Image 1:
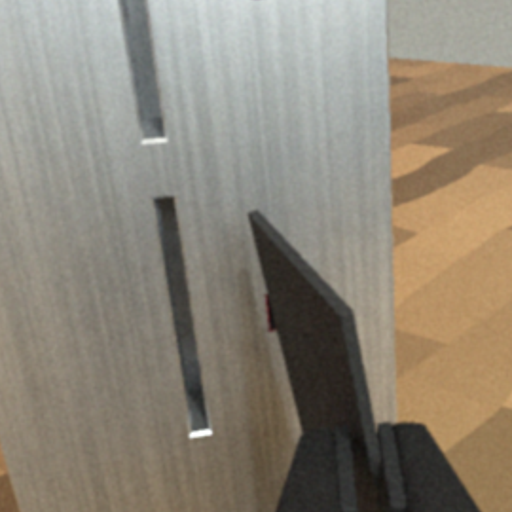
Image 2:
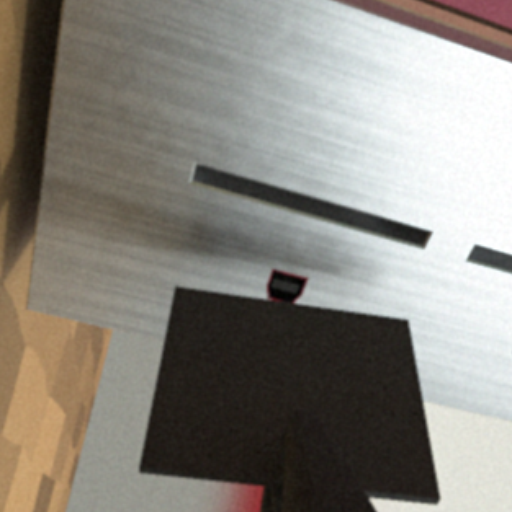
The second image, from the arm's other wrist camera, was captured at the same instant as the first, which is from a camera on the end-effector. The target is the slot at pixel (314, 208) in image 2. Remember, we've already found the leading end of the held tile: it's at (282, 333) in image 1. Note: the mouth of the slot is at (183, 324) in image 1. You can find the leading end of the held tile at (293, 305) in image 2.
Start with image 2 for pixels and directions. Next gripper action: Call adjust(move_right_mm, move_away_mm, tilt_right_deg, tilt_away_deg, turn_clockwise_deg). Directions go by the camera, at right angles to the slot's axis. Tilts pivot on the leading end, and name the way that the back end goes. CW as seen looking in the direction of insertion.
adjust(7.2, -18.0, 3, -9, 7)
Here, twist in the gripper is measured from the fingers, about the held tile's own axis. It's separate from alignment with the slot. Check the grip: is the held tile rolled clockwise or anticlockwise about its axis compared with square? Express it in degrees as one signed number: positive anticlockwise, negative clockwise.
8
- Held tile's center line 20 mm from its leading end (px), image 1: (315, 379)
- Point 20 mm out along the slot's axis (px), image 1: (186, 372)
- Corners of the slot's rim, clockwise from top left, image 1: (153, 199), (174, 197), (209, 431), (191, 434)
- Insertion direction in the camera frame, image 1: [-0.23, -0.42, 0.88]
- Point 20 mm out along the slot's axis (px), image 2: (321, 249)
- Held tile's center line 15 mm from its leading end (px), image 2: (293, 353)
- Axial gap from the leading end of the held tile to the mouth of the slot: 12 mm
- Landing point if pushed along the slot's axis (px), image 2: (291, 280)
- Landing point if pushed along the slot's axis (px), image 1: (274, 308)
